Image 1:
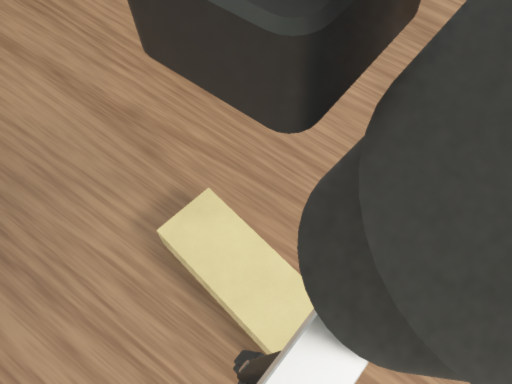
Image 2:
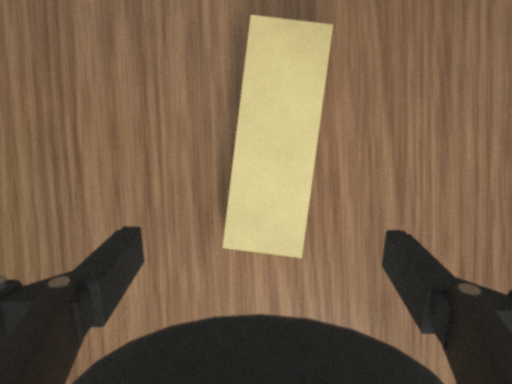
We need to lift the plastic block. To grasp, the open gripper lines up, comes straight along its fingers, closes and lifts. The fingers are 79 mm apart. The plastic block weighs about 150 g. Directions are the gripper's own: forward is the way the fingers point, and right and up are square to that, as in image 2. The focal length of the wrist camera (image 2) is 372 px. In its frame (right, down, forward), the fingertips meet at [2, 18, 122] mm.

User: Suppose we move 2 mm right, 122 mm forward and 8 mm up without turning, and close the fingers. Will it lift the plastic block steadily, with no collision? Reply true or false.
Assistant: true

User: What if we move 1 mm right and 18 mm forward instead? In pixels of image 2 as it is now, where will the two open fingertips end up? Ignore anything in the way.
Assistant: [161, 223] and [372, 226]

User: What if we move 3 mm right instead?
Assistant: [151, 244] and [391, 248]
